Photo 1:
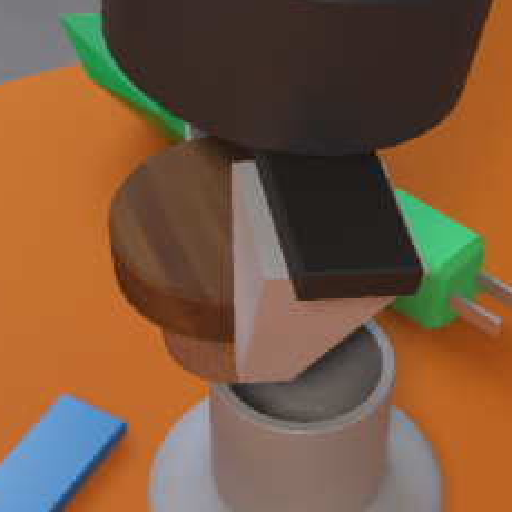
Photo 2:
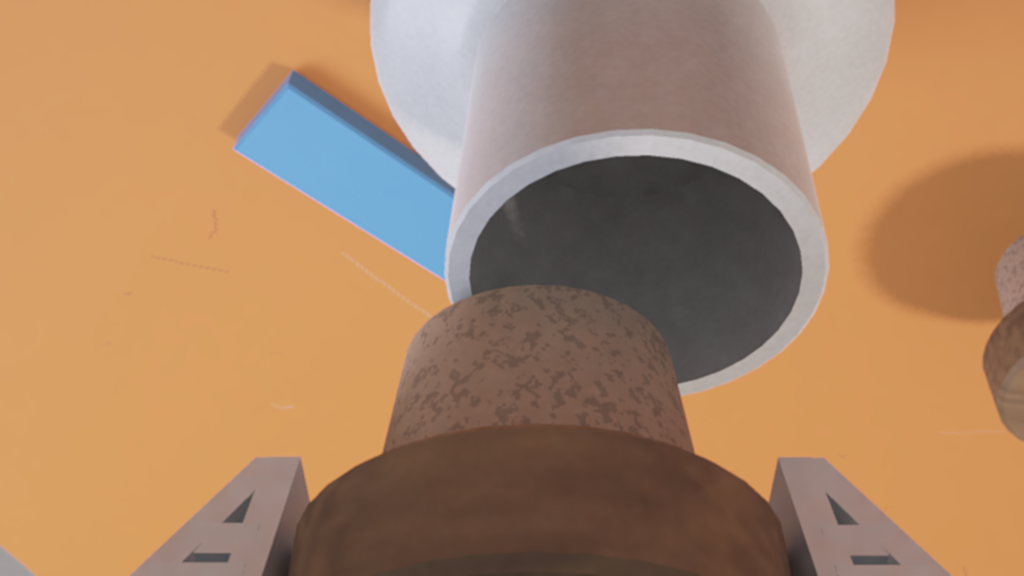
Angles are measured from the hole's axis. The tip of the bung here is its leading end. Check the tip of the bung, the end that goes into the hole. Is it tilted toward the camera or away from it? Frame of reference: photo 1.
Away from it

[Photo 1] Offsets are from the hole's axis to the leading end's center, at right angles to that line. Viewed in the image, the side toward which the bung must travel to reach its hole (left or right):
Right

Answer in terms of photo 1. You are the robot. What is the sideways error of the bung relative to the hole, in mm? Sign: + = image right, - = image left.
-14.3 mm

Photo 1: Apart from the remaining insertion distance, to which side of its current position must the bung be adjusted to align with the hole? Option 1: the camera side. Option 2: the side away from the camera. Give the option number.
1

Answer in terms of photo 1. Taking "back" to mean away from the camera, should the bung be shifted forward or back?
forward
